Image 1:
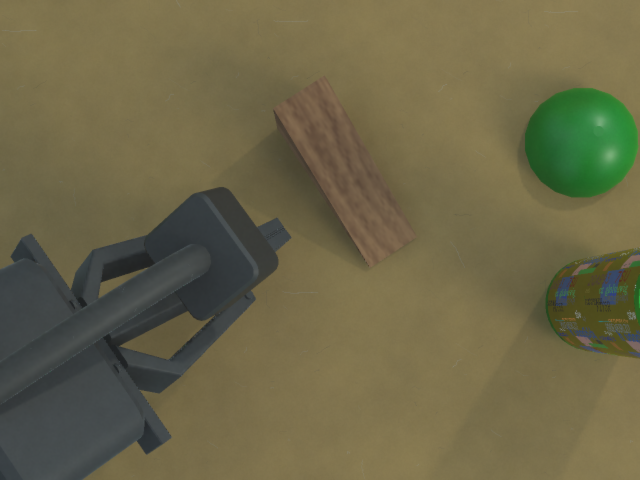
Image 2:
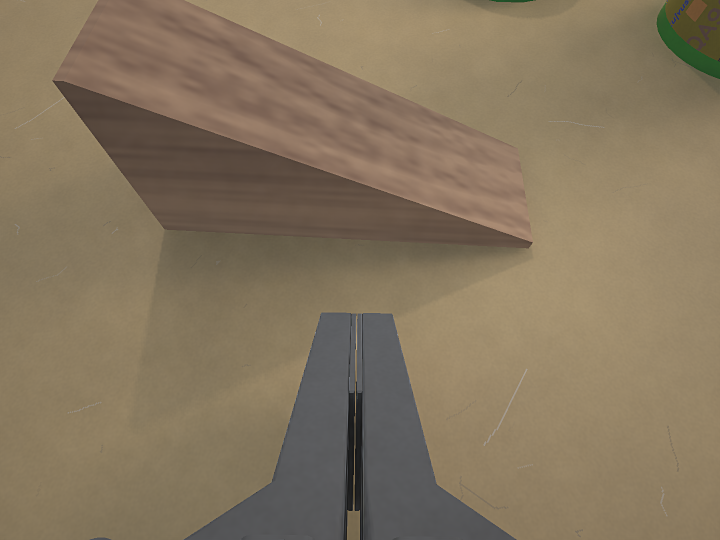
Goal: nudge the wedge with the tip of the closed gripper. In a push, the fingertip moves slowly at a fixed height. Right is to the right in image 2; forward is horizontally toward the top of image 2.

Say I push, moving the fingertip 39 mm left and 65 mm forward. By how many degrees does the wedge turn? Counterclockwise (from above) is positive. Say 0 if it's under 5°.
-22
